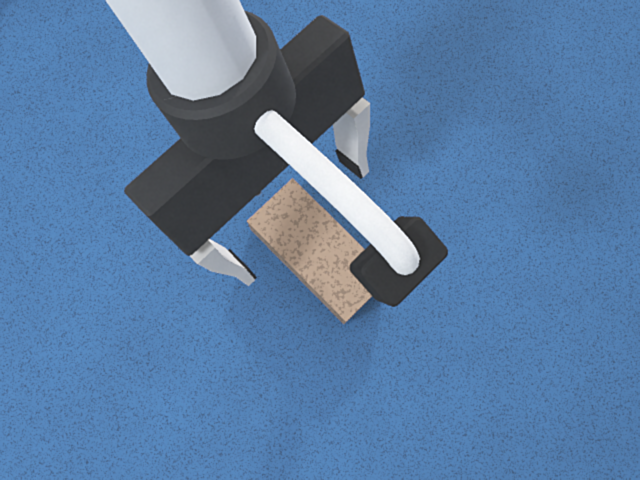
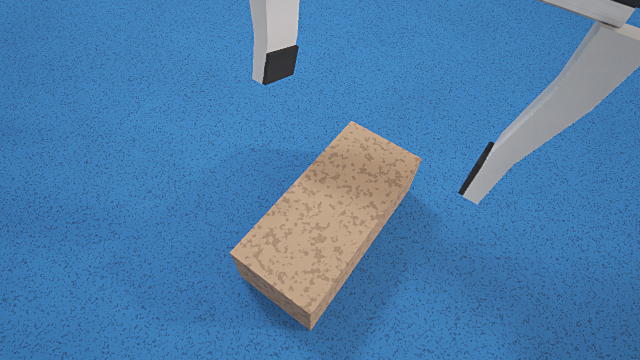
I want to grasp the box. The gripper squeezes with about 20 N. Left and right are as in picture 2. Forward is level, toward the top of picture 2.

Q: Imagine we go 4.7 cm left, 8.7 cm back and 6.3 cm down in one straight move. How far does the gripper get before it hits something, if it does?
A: All the way
